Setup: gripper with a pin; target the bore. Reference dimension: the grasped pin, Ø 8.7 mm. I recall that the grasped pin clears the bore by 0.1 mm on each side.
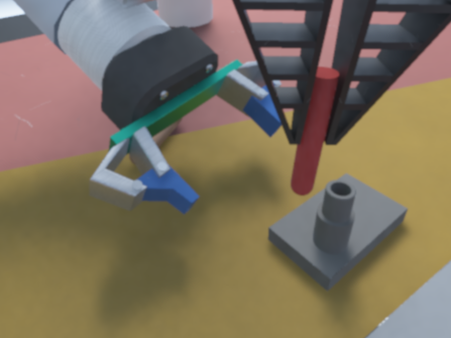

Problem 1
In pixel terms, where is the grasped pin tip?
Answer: (300, 192)
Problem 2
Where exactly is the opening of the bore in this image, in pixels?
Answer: (340, 189)
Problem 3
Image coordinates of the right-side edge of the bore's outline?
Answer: (351, 191)
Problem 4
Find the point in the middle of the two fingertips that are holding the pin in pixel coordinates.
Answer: (310, 138)
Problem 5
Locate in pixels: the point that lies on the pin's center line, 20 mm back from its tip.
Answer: (308, 150)
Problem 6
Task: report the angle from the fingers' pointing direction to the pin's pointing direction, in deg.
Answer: 0
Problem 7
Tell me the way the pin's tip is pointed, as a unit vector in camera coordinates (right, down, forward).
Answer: [-0.02, 0.82, 0.58]
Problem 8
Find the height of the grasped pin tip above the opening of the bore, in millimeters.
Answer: 12.8
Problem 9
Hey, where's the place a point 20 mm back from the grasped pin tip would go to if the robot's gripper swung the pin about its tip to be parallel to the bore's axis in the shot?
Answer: (305, 150)
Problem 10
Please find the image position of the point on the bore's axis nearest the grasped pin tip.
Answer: (345, 166)
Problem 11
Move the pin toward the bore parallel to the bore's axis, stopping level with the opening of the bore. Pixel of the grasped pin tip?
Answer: (297, 215)
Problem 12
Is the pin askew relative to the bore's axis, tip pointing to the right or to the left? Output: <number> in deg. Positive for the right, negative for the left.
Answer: -3
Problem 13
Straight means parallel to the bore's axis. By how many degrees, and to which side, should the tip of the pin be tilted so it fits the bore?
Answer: 3° to the right
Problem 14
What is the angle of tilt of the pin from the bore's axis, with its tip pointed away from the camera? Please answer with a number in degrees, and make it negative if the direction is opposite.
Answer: -1
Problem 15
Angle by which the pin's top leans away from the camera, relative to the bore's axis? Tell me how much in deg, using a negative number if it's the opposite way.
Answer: 1
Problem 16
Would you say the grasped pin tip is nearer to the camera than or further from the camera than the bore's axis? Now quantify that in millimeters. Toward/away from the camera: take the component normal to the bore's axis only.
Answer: 20.8 mm nearer
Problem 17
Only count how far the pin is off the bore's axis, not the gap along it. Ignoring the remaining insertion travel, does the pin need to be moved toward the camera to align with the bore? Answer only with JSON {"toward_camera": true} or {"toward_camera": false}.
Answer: {"toward_camera": false}
